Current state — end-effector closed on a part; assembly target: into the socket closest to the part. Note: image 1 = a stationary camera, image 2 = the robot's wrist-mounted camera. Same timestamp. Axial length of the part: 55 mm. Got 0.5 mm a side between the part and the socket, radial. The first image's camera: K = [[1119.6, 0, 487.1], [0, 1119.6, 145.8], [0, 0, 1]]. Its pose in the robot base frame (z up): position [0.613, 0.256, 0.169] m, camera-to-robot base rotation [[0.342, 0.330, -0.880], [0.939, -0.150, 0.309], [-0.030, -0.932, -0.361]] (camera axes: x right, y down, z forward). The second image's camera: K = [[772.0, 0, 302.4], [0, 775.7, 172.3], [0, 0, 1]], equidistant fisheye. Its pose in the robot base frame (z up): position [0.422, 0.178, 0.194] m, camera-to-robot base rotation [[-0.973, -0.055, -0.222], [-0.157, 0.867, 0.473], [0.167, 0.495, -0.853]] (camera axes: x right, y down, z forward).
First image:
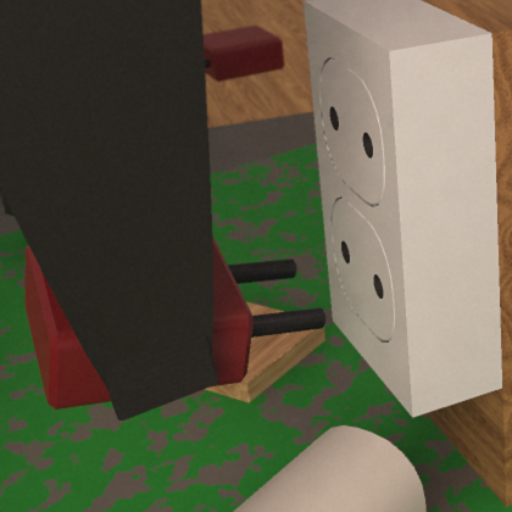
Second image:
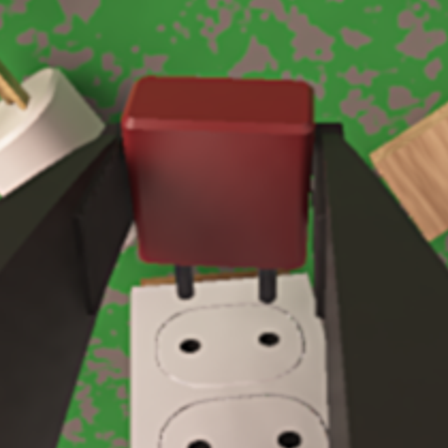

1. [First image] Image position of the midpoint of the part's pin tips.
x=308, y=292
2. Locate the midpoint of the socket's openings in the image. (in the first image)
x=361, y=268
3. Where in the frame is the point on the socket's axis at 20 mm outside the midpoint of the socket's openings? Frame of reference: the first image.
x=273, y=291
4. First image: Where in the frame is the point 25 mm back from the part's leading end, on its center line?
x=192, y=305
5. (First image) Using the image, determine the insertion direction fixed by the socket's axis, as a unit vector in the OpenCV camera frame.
[0.88, -0.20, 0.43]
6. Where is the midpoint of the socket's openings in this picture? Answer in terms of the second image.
x=229, y=342
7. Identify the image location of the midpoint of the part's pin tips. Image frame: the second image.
x=226, y=296
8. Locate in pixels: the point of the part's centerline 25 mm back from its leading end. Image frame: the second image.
x=223, y=217
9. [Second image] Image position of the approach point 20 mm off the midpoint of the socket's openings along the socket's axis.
x=226, y=276
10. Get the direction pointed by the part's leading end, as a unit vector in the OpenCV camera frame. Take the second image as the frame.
[-0.04, 0.77, 0.63]
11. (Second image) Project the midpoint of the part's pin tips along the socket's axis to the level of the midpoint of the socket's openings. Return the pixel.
x=228, y=336
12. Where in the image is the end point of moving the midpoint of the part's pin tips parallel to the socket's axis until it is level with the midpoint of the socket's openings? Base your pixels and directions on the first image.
x=362, y=278
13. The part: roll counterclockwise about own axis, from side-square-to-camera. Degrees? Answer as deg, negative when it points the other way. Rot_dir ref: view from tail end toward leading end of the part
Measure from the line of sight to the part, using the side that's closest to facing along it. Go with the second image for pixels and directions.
-6
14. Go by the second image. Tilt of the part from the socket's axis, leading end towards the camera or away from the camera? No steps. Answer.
Away
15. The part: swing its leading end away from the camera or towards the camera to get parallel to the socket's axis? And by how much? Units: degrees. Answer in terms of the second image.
9° towards
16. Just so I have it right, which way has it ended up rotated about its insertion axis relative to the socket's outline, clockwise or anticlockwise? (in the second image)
Clockwise
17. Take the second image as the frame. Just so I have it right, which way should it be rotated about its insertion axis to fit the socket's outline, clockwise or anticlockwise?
Anticlockwise
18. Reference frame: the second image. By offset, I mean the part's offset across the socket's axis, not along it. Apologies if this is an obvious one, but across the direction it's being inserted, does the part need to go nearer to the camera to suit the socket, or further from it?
nearer
